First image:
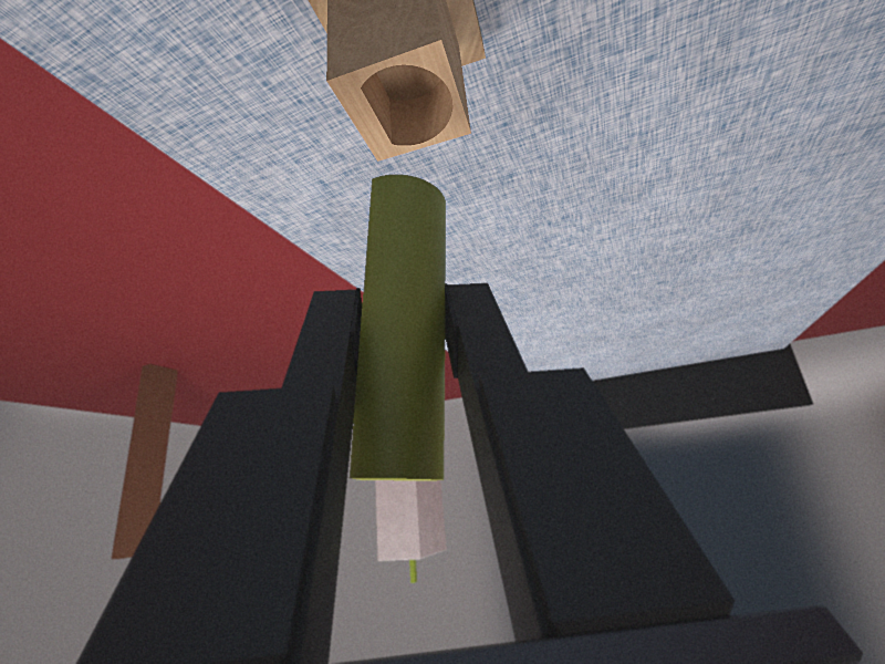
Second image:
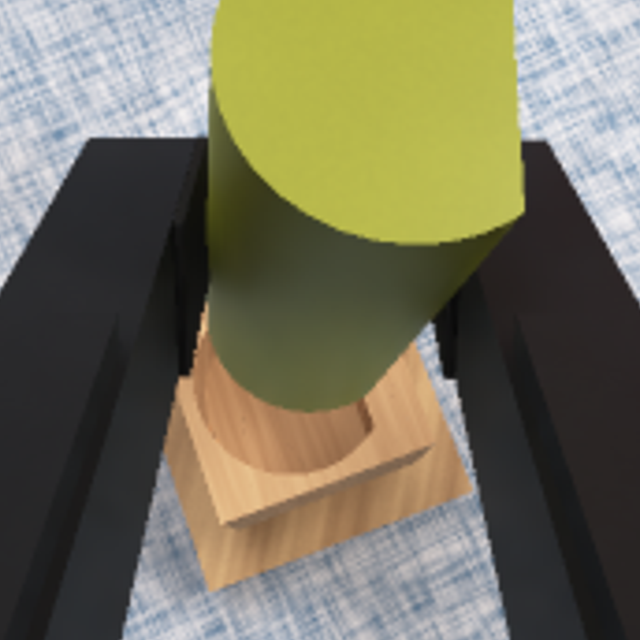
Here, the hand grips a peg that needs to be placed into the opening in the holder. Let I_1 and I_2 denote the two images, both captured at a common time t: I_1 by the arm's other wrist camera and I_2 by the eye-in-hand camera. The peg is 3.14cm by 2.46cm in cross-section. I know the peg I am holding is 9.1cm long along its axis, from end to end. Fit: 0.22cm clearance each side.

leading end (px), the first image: (401, 204)
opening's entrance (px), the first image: (404, 109)
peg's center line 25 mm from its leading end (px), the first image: (398, 268)
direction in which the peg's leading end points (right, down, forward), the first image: [0.01, -0.94, 0.33]
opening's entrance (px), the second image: (290, 375)
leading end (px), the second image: (308, 309)
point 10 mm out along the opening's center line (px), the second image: (289, 366)
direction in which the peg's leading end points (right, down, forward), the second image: [-0.10, 0.31, 0.95]
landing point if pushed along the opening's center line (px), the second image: (310, 351)
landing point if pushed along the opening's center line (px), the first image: (395, 119)
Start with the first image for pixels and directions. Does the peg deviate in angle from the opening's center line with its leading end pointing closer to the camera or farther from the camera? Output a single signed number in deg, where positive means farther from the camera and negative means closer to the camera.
-1
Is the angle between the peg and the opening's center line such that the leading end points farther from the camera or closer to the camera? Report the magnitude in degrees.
1 degree closer
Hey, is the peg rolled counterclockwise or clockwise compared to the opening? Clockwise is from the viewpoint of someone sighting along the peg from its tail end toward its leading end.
clockwise
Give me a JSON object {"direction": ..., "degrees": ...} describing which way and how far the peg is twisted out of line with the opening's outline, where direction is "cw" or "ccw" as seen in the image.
{"direction": "cw", "degrees": 20}
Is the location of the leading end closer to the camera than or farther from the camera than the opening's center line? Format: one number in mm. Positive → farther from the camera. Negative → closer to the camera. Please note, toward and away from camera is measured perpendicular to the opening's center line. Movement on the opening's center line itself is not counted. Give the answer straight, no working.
4.4
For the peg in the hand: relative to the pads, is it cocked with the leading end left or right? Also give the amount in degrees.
5 degrees right
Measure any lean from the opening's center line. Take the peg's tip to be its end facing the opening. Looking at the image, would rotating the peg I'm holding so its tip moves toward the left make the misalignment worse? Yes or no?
No
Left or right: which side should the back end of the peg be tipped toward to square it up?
Right
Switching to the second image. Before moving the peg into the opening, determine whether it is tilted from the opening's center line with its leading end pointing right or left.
left
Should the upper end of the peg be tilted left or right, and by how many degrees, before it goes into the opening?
Left, 5 degrees
